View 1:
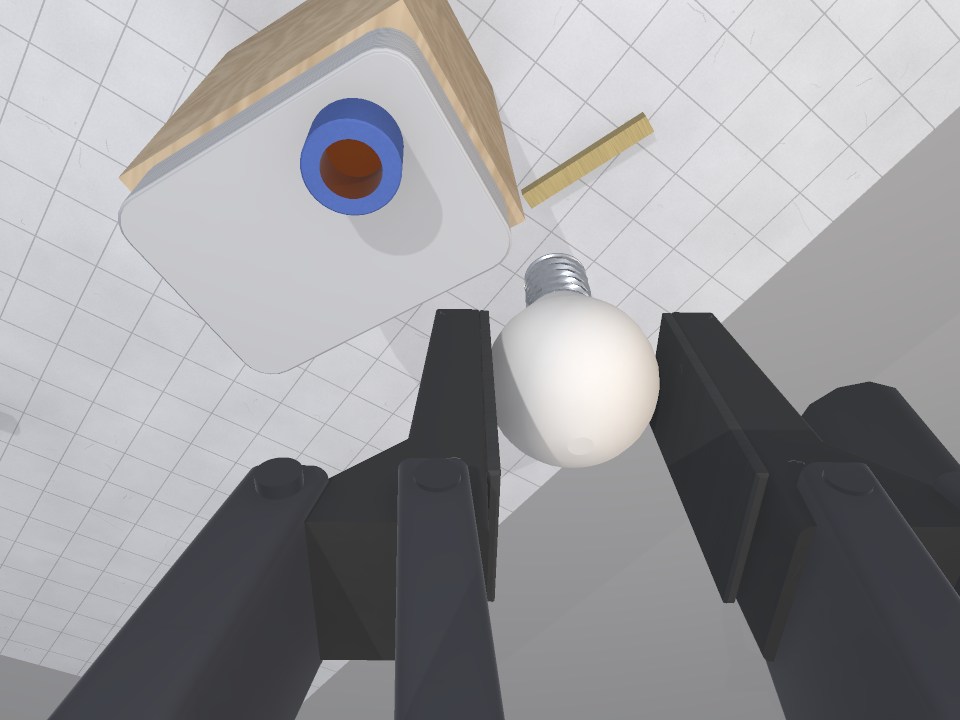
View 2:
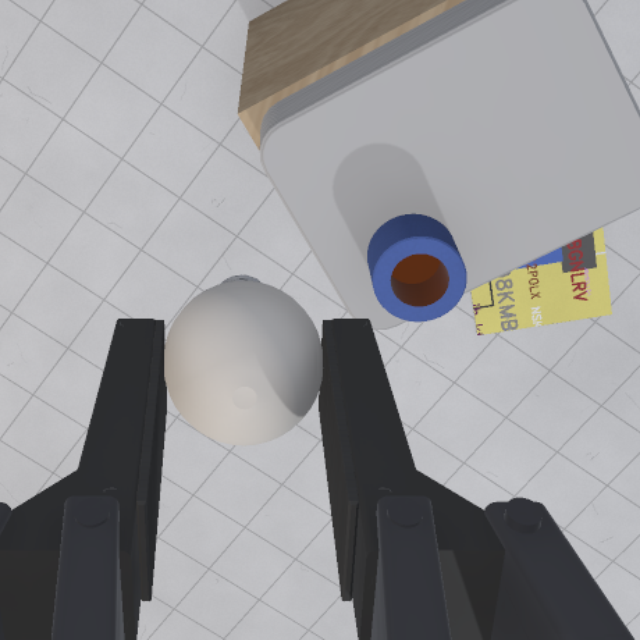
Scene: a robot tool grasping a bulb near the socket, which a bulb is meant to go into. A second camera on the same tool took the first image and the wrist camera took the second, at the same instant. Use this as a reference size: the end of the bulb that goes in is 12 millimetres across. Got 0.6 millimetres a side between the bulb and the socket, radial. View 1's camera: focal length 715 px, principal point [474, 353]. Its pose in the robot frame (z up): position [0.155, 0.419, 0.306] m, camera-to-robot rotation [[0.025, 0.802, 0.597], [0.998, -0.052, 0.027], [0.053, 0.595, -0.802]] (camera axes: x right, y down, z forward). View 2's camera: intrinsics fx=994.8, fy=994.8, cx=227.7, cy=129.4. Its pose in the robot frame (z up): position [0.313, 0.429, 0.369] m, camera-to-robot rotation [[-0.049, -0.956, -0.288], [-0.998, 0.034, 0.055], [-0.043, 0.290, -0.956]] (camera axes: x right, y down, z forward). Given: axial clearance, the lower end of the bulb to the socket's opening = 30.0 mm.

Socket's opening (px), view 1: [351, 169]
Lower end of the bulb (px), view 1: [554, 277]
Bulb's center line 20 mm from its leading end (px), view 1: [565, 348]
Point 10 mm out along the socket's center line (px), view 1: [346, 189]
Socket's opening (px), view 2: [419, 280]
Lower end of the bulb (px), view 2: [241, 302]
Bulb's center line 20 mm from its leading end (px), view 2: [242, 343]
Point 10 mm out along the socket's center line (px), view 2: [426, 300]
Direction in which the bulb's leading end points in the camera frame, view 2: [0.00, -0.19, 0.98]
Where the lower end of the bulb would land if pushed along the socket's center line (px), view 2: [245, 241]
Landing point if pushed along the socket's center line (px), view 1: [535, 208]
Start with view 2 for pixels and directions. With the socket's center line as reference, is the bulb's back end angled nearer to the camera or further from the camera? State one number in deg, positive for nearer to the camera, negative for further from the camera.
5
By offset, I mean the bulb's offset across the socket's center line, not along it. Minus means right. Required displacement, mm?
-37.9 mm
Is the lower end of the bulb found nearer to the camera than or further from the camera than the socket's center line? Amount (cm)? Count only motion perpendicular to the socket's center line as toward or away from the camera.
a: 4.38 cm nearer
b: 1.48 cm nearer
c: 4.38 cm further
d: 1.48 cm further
b
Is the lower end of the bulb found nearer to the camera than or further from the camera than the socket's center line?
Nearer
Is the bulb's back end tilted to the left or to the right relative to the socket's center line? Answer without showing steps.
Right
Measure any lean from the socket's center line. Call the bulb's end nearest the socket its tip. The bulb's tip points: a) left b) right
a
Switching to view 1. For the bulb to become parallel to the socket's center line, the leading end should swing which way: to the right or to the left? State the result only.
Left
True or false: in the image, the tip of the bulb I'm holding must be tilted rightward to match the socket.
False
